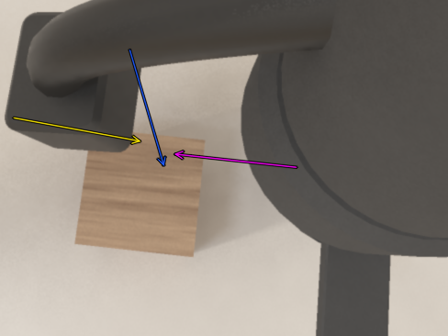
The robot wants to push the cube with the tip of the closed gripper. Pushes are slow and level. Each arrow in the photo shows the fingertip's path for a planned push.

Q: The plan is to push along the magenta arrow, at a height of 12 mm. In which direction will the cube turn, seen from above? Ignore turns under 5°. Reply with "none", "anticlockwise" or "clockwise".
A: anticlockwise
